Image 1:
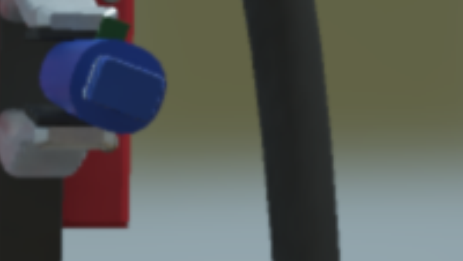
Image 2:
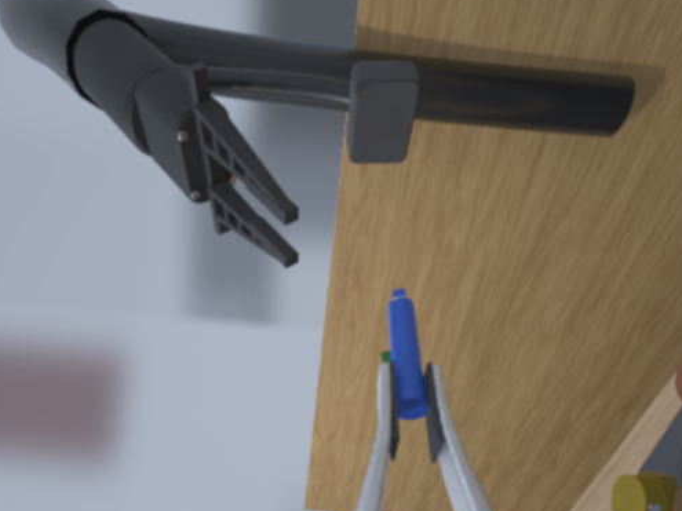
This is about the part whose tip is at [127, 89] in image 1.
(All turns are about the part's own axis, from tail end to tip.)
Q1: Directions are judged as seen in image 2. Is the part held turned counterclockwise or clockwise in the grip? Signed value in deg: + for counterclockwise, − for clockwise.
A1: 19

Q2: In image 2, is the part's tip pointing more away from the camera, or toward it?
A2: away

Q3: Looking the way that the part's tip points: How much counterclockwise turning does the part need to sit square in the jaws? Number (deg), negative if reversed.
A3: -19
